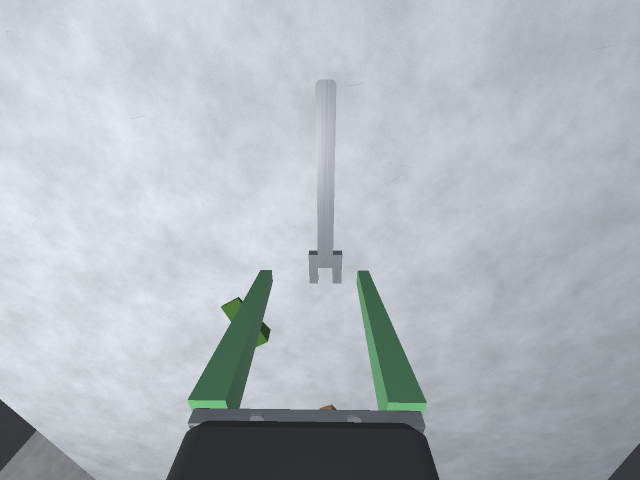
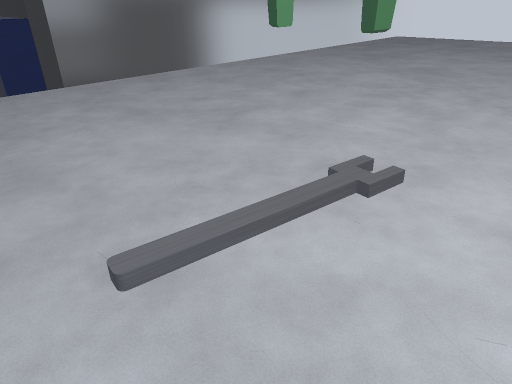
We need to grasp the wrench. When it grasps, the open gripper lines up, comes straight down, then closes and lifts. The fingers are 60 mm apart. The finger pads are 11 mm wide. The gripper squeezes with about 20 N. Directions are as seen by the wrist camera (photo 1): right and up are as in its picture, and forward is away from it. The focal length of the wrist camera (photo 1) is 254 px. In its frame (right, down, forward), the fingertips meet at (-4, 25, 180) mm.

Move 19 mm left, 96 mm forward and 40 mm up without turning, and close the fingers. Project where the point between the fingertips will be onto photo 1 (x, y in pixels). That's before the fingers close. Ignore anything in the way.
(299, 226)

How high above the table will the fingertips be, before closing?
5 mm

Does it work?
No
